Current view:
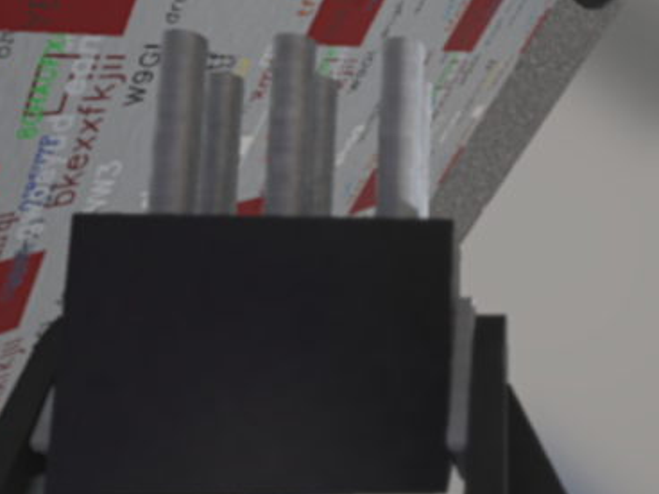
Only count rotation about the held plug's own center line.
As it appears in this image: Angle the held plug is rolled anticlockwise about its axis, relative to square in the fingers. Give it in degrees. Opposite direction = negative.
-4
